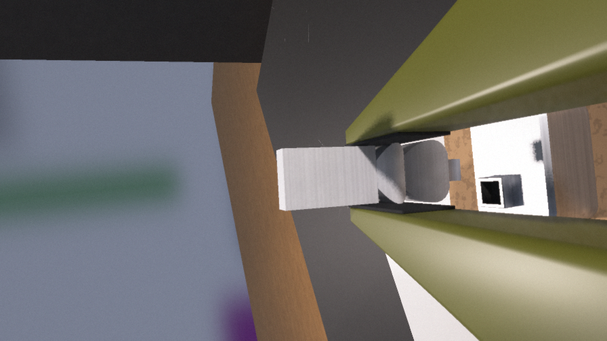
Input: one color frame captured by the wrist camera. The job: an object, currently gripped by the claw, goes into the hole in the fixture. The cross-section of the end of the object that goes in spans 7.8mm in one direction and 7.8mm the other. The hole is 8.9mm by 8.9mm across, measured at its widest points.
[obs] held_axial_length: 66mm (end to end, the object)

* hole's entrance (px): (490,192)
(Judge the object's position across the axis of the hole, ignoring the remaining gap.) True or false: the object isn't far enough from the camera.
False
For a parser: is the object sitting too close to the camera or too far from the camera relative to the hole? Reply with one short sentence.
It is too far from the camera.
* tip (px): (453,170)
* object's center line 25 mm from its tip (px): (394,173)
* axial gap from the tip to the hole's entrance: 14.0 mm
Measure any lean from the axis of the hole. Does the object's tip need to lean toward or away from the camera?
It needs to lean away from the camera.
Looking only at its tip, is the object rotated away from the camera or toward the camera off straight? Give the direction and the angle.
Toward the camera, 2°
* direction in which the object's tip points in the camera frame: [0.95, -0.05, 0.32]
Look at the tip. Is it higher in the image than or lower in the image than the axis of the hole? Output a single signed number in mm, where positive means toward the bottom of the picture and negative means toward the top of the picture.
-10.1
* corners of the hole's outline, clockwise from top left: (479,181), (498,180), (501,205), (482,203)
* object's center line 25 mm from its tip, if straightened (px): (396,176)
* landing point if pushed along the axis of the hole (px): (482,166)
